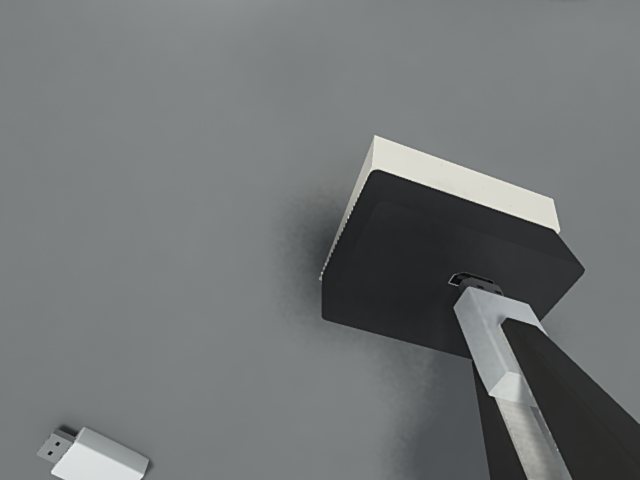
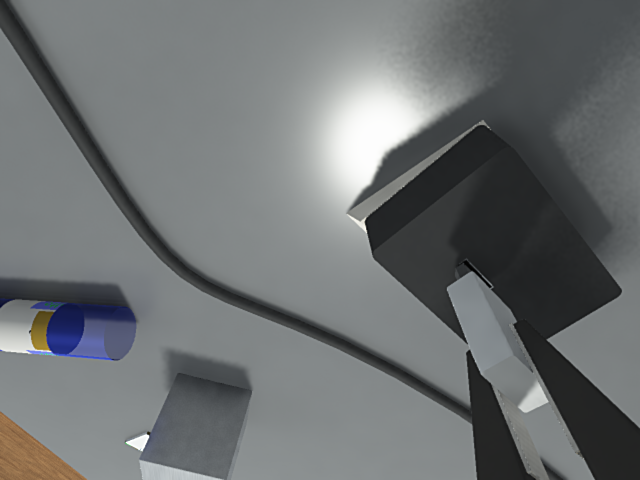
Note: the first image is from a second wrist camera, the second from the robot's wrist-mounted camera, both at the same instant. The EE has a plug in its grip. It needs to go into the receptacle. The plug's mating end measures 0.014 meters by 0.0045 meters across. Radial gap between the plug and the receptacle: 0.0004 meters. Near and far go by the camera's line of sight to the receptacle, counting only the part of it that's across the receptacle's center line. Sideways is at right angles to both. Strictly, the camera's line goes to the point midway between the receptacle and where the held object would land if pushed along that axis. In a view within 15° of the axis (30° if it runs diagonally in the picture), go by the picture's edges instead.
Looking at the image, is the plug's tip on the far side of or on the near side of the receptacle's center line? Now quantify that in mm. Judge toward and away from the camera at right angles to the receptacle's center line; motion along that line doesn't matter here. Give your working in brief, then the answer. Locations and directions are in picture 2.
Picture 2: leading end at (469, 279), receptacle at (472, 278)
Picture 1: leading end at (481, 286), receptacle at (473, 282)
Let g be the gap along the axis, d the offset away from picture 2's camera, and s the offset to the right in picture 2
s ≈ -1.0 mm
In picture 2 it looks 0.1 mm out along the axis: 0.65 g + 0.76 d = 0.1
In picture 1 it looks 1.8 mm out along the axis: 0.69 g - 0.63 d + 0.36 s = 1.8
Solving: g = 1.8 mm, d = -1.4 mm
So: near side, 1.4 mm
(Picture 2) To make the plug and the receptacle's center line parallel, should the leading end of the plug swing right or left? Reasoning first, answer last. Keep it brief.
Leading end at (469, 279)
30 mm back along its center line: (504, 352)
If it were straight, that would be at (508, 350)
The difference has a component of 4.6 px left
At about 4.11 px/mm, that's 4.6 / 4.11 = 1.1 mm
Its tail end leans asin(1.1 / 30) = 2° that way, so its leading end points right
So: left
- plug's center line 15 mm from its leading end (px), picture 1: (497, 319)
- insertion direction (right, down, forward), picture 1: [0.01, -0.57, 0.82]
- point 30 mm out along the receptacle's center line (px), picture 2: (510, 347)
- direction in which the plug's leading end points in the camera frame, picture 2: [0.00, -0.54, 0.84]
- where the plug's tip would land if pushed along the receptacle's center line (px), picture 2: (467, 276)
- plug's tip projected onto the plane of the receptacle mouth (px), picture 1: (479, 282)
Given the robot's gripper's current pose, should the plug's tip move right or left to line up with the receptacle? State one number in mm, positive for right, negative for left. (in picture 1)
-1.6
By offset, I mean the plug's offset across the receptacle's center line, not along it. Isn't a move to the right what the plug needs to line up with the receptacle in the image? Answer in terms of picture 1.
No
